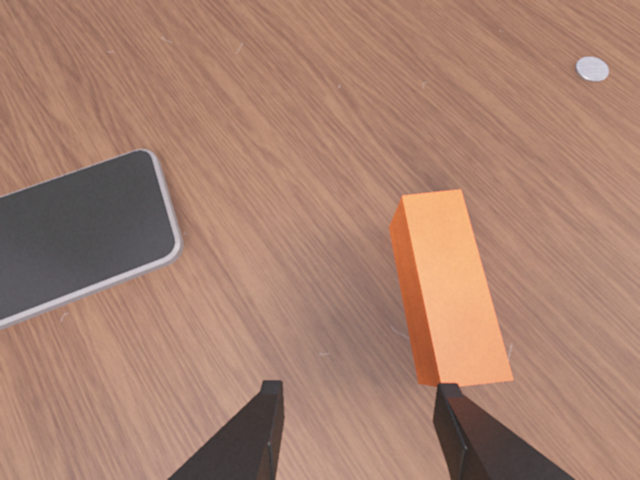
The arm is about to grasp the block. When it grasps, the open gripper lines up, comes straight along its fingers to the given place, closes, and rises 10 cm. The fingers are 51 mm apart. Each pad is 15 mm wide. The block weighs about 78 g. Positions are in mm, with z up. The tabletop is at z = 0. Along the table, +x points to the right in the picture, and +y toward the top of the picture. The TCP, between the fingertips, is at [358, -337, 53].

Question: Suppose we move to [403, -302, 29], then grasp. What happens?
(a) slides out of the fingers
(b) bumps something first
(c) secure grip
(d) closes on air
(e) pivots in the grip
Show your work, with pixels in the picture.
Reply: Open fingertips: [397, 307] and [515, 308]
Their height above the table: 29 mm
Way in: clear.
The fingers overlap it by 18 mm from their tips.
Width at the pads: 29 mm
Once gripped, the pads press on it head-on.
Weight: about 78 g
Center of mass: [439, 288]
The pads can hold that.
Answer: c
